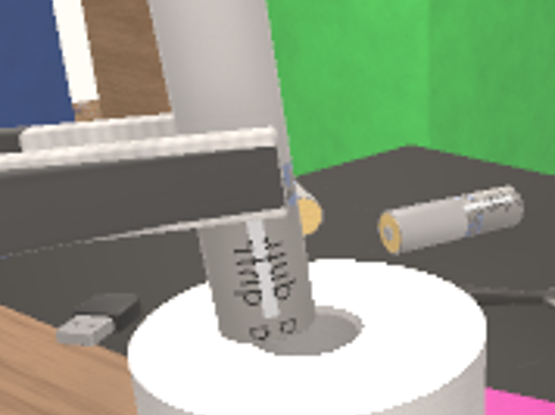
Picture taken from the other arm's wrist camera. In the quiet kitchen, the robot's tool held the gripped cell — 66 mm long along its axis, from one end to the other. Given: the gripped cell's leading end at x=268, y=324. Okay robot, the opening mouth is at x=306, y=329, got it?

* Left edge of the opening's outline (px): x=254, y=334
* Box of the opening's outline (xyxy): [254, 307, 357, 353]
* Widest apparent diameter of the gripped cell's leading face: 99 px
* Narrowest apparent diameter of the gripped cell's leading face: 37 px
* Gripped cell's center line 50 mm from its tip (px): x=218, y=56
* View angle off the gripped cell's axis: 67 degrees
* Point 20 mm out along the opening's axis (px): x=299, y=235
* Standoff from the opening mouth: 2.8 mm
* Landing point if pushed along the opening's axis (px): x=270, y=336
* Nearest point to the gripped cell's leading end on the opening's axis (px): x=305, y=316
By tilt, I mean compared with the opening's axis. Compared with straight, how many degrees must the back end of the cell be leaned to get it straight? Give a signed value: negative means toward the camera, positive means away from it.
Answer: -3°
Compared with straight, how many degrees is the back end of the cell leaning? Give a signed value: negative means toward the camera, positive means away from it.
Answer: +3°
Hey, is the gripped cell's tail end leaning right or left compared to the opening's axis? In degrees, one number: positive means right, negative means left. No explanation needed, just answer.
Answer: -4
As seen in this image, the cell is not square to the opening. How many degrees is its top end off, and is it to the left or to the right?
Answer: 4 degrees, to the left
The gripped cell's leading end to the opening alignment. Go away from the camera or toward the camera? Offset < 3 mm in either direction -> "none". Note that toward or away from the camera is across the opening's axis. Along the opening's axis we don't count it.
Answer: none
